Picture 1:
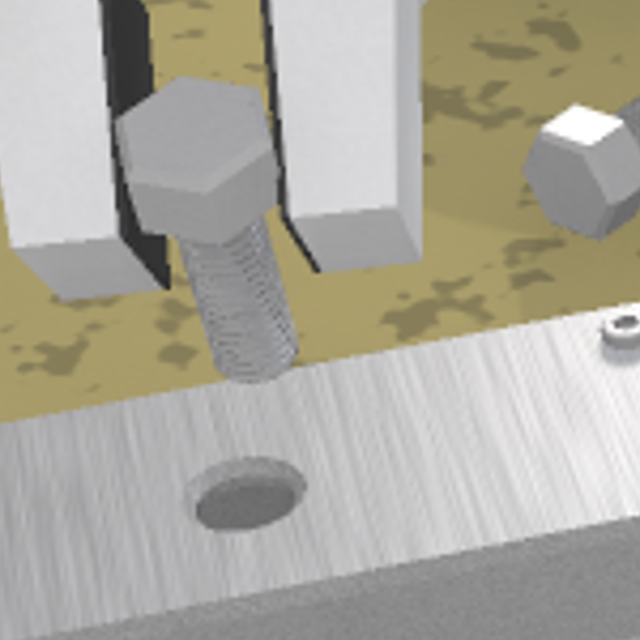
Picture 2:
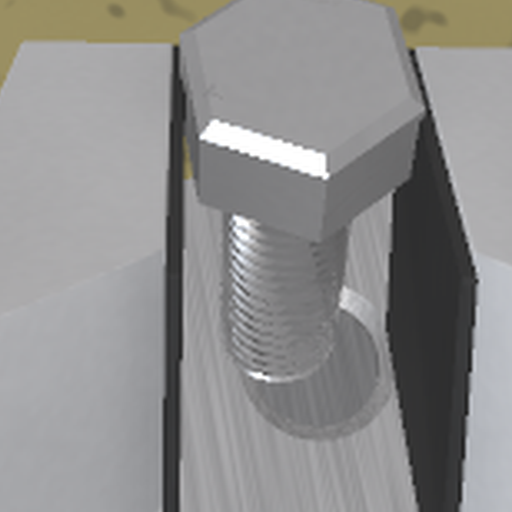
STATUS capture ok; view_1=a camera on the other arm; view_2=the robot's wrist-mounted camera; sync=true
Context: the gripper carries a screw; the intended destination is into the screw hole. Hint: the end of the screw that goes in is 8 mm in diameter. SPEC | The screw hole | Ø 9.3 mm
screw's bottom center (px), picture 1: x=256, y=353
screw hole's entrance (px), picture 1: x=243, y=493
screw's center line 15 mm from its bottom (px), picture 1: x=224, y=242
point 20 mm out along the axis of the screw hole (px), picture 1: x=208, y=314
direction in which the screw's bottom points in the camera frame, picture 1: [0.04, 0.60, 0.80]
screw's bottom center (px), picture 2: x=277, y=332
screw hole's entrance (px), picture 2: x=318, y=359
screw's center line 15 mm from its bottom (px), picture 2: x=288, y=207
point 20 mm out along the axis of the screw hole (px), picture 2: x=331, y=289
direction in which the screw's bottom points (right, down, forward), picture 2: [-0.01, 0.68, 0.73]
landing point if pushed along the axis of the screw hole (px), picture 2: x=272, y=379
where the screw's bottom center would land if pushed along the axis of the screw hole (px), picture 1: x=280, y=481
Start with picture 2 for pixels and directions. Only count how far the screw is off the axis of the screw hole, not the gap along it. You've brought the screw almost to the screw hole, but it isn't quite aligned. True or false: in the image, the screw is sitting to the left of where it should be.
True
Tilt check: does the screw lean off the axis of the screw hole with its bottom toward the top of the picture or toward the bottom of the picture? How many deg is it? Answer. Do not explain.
16° down
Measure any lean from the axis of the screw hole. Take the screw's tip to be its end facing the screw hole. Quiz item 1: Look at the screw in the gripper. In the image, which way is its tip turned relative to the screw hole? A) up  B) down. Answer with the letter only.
B
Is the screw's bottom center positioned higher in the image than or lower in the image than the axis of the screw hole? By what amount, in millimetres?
1 mm lower
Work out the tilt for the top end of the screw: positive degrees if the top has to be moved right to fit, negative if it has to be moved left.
-2°
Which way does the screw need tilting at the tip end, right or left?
Right
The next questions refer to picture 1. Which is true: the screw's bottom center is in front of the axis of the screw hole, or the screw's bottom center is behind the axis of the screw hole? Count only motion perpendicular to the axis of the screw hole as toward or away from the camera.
behind
